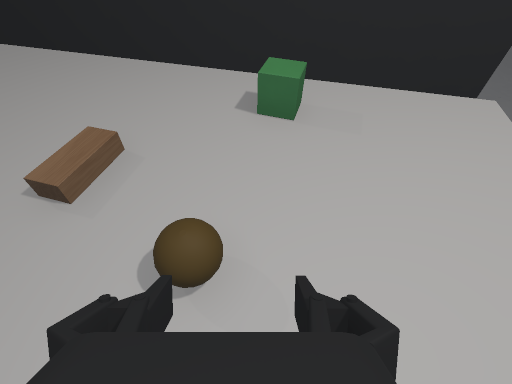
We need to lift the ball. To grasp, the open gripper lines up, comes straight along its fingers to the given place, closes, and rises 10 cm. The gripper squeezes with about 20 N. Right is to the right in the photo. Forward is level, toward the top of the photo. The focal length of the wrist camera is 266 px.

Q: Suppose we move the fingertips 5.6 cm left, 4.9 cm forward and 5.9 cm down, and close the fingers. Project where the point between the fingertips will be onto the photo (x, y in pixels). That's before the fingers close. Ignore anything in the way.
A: (173, 263)

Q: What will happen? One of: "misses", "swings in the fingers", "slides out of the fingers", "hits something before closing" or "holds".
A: hits something before closing
